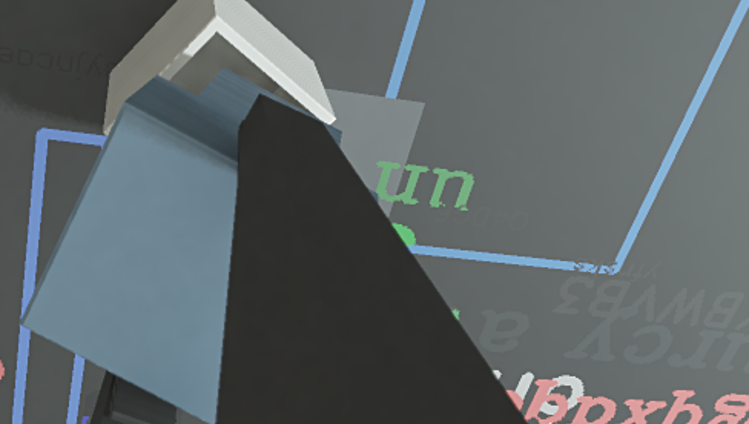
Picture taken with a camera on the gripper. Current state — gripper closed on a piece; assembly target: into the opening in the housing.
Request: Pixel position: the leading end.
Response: (252, 155)
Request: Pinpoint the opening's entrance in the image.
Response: (221, 126)
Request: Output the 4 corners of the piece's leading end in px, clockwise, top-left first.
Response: (223, 67), (342, 131), (280, 239), (166, 178)
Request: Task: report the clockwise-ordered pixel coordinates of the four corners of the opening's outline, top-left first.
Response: (216, 30), (321, 120), (224, 211), (118, 132)
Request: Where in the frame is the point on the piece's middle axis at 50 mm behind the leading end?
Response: (219, 223)
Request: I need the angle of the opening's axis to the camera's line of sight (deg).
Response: 28°
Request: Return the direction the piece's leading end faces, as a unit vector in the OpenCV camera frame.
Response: [0.12, -0.30, 0.95]
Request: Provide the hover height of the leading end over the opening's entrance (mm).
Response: 7.0 mm
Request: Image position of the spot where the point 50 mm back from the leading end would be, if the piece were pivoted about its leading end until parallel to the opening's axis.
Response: (274, 267)
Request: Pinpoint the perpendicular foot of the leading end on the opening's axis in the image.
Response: (222, 138)
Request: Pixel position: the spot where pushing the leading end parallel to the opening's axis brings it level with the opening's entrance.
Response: (250, 143)
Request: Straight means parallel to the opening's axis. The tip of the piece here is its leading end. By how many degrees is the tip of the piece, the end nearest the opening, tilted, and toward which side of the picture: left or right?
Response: 12° to the right
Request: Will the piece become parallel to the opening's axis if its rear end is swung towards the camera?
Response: no
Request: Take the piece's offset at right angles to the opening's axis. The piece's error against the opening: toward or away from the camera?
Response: Away
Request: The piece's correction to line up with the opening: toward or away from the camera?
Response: Toward
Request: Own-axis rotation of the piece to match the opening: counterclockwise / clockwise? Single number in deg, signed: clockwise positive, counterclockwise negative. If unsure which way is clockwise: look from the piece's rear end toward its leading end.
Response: 17
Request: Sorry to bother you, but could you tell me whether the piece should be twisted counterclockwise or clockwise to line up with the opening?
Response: Clockwise
